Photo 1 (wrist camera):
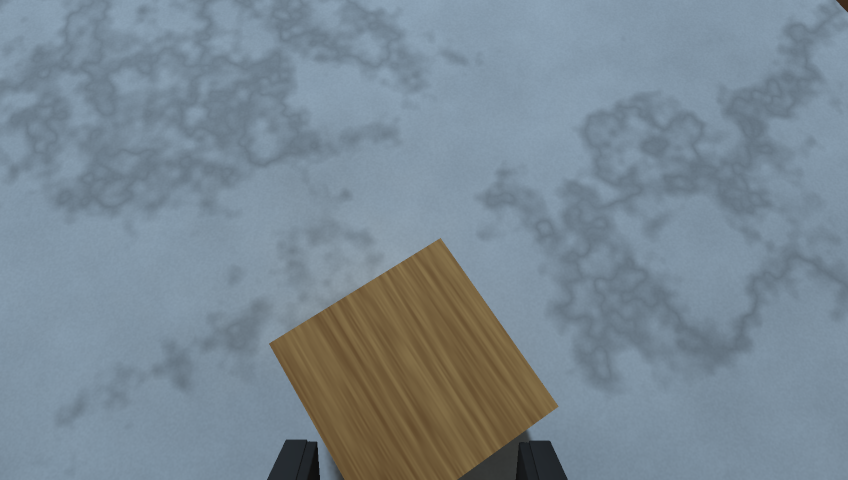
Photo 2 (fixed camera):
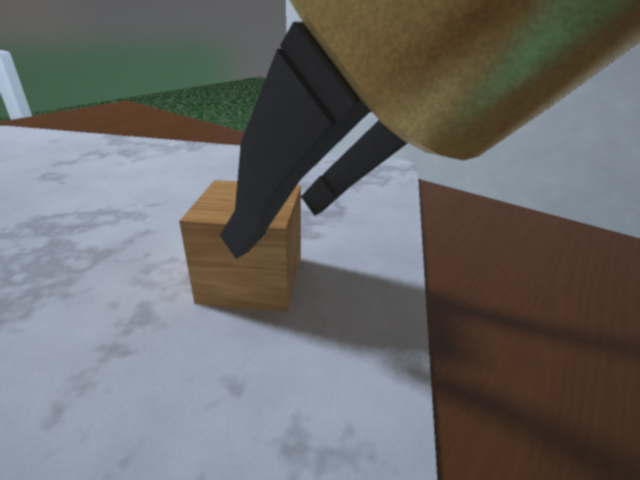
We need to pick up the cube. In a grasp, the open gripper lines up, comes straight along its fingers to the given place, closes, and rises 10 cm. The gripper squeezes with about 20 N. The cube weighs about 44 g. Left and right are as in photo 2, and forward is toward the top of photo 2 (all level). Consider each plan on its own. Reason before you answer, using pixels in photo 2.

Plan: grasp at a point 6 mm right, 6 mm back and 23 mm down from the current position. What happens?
Open fingertips: (258, 297) and (319, 256)
Their height above the table: 14 mm
Way in: clear.
The fingers overlap it by 12 mm from their tips.
They meet a corner or a slope.
That's too steep for friction to hold.
Answer: It slips out as the fingers close.

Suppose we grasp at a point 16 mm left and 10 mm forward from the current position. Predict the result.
Open fingertips: (205, 226) and (273, 196)
Their height above the table: 37 mm
Way in: a finger hits the cube at (299, 189).
Answer: A finger hits the cube on the way in.

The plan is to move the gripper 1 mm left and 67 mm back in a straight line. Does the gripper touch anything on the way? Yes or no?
Path of the gripper's tip: (276, 222) to (246, 341)
Height above the table: 37 mm to 37 mm
Nothing is in the way.
Answer: No

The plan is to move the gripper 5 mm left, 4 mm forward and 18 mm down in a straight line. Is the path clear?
Path of the gripper's tip: (276, 222) to (266, 252)
Height above the table: 37 mm to 19 mm
After 4 mm, a finger hits the cube at (298, 203).
Answer: No
